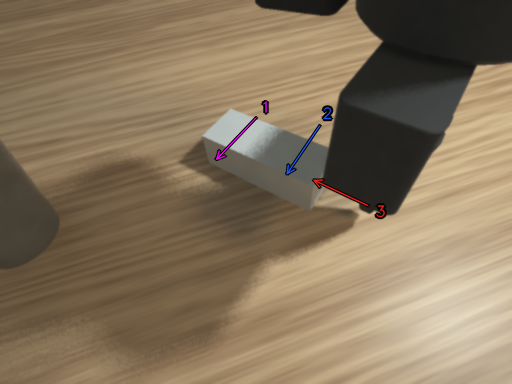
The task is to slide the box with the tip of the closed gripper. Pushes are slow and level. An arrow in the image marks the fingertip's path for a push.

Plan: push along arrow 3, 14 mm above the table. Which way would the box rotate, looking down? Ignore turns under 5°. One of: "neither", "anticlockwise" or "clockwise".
neither
